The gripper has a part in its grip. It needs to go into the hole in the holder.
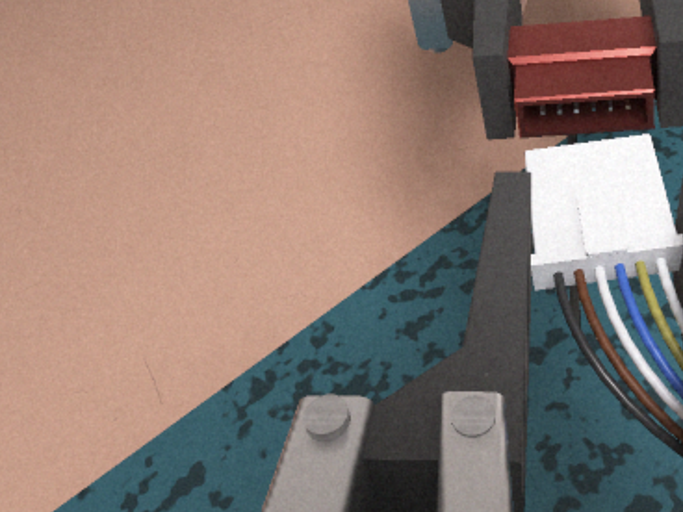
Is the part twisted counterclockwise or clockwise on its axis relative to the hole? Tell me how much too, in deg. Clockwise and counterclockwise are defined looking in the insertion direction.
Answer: counterclockwise, 1°
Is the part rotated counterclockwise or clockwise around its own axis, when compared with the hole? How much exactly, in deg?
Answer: counterclockwise, 1°
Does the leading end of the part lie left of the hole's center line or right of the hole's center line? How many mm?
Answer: right, 0.2 mm
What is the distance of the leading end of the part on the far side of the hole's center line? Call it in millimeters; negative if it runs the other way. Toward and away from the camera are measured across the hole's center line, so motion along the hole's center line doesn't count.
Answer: 2.0
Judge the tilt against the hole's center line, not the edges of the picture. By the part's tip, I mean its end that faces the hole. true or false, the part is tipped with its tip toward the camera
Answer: true
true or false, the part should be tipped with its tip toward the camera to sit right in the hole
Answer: false
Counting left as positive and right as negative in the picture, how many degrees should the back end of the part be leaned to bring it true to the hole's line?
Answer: 5°
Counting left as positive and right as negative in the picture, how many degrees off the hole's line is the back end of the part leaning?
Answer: -5°
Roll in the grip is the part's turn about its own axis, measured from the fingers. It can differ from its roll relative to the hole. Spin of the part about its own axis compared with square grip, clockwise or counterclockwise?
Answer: counterclockwise
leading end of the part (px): (588, 153)
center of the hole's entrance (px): (585, 115)
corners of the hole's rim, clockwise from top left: (522, 106), (646, 97), (647, 125), (525, 133)
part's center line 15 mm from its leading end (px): (600, 220)
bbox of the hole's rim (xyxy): [522, 97, 647, 133]
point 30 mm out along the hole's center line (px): (591, 237)
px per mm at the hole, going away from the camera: 4.7
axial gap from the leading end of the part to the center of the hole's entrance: 7.9 mm
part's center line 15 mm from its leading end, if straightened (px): (591, 214)
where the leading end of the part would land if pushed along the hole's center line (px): (586, 125)
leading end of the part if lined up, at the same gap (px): (586, 143)
